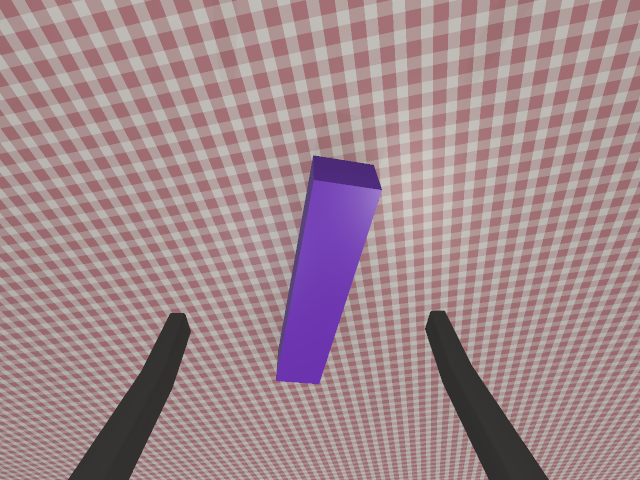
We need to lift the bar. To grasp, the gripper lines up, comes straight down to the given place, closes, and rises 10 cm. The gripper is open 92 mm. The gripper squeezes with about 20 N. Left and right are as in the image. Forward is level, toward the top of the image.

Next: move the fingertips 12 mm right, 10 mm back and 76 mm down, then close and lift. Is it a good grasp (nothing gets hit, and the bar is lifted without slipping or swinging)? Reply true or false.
true

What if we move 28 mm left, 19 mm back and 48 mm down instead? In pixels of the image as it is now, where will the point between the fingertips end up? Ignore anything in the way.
(255, 274)

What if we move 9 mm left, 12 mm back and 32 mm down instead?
(290, 285)

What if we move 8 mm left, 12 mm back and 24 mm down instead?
(291, 298)

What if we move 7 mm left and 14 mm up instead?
(288, 353)
